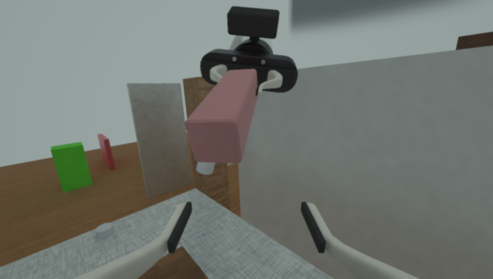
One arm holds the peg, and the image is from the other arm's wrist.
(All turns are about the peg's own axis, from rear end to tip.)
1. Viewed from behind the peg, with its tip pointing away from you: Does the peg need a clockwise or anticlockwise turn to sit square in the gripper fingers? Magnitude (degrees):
Anticlockwise, 9°
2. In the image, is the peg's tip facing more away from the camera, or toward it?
Toward
